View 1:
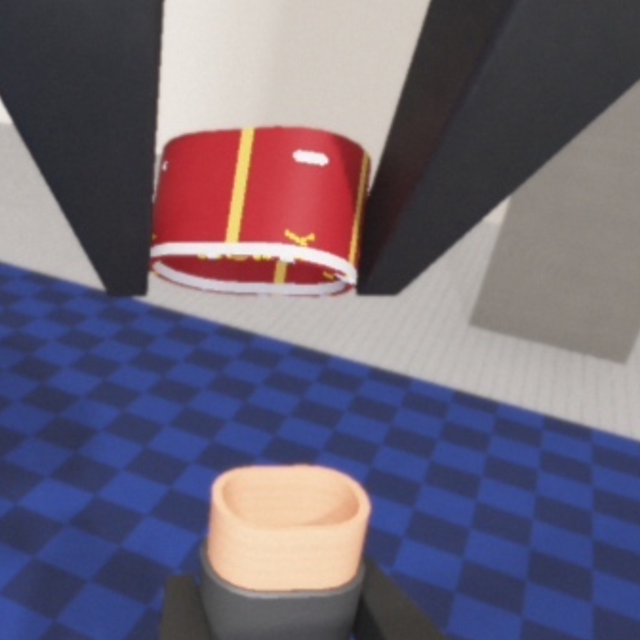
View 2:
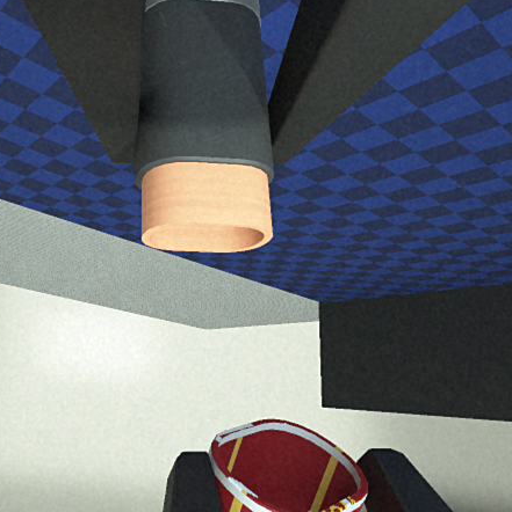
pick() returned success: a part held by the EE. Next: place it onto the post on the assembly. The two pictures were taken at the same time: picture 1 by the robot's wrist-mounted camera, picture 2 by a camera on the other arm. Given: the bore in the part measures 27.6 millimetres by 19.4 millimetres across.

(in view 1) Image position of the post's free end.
[290, 496]
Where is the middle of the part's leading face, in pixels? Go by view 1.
[246, 278]
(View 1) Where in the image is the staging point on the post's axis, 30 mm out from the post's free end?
[312, 340]
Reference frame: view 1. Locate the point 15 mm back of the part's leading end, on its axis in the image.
[261, 176]
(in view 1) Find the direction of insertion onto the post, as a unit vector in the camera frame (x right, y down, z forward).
[-0.01, 0.87, 0.50]
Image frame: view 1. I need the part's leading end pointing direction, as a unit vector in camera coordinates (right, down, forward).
[-0.15, 0.99, -0.06]
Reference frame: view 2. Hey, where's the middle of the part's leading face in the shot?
[290, 461]
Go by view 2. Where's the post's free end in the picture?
[206, 238]
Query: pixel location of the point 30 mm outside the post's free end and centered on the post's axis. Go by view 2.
[212, 389]
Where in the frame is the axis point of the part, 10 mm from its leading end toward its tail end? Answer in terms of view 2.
[272, 508]
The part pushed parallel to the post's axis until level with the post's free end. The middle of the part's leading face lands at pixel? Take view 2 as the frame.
[270, 235]
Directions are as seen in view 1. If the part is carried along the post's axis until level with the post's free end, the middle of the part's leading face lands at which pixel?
[224, 513]
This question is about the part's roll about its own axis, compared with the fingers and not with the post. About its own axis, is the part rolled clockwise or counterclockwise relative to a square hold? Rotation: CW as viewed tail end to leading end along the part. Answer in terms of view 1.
clockwise
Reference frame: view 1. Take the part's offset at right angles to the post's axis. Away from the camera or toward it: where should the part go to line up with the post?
Away from it
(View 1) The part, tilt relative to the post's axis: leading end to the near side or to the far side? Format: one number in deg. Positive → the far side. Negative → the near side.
-34
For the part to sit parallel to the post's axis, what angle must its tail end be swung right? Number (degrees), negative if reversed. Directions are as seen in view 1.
-1
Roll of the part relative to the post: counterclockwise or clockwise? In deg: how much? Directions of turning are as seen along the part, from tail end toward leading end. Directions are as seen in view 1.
clockwise, 34 degrees
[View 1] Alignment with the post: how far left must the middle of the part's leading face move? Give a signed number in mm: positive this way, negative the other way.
-10.7
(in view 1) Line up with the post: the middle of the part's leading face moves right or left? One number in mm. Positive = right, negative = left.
10.7
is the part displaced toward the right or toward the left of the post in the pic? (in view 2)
toward the right
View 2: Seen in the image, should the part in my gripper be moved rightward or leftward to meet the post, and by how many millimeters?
Leftward, 12.9 mm
